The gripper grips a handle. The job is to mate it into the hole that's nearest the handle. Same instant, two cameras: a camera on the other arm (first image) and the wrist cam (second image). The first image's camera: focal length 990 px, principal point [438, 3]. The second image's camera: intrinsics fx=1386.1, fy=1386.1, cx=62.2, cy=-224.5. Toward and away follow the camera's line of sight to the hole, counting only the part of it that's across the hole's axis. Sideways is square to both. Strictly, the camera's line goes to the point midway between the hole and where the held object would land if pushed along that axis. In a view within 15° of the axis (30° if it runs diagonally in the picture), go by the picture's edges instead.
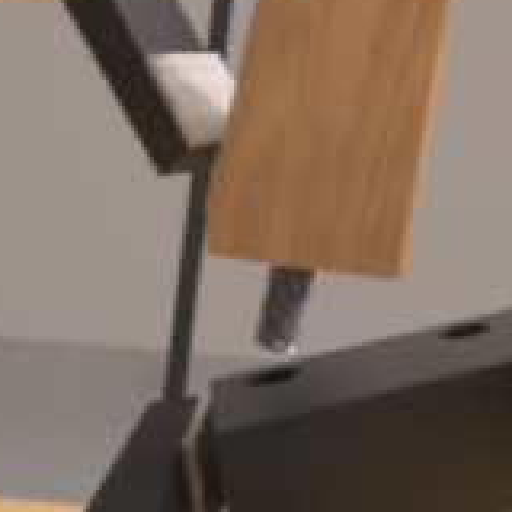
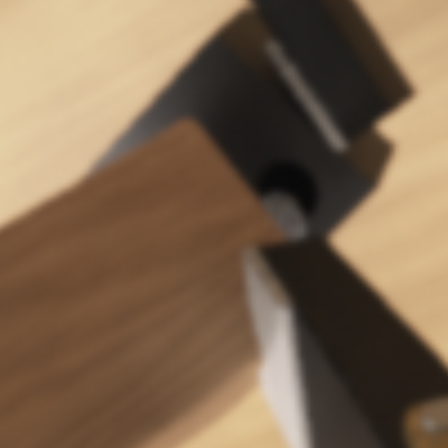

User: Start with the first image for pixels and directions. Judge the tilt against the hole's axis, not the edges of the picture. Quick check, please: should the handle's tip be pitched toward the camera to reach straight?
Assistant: Yes
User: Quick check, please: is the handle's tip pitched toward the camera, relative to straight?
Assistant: No
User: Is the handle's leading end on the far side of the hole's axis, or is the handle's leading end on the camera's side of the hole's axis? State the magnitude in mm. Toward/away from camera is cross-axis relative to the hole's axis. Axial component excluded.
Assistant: Far side, 1.8 mm
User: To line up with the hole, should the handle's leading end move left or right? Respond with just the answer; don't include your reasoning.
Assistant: Left
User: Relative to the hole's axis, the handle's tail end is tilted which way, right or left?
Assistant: Right
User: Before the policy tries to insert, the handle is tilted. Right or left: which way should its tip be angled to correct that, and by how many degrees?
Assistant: Right, 20 degrees
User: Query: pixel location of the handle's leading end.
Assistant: [276, 342]
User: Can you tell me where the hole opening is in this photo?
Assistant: [271, 377]
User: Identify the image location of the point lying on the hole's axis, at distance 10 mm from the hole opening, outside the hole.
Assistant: [262, 316]
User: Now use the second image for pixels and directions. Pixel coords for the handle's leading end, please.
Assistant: [281, 218]
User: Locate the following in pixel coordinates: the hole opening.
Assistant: [287, 192]
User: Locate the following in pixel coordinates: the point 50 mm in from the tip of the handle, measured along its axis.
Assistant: [46, 370]
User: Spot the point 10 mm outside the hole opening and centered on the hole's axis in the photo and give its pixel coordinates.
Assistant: [273, 214]
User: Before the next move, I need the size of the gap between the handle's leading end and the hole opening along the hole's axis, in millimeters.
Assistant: 5.0 mm
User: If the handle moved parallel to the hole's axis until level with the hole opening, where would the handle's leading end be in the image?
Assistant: [288, 207]
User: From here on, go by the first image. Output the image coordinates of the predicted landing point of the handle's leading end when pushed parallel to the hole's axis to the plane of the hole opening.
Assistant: [280, 372]
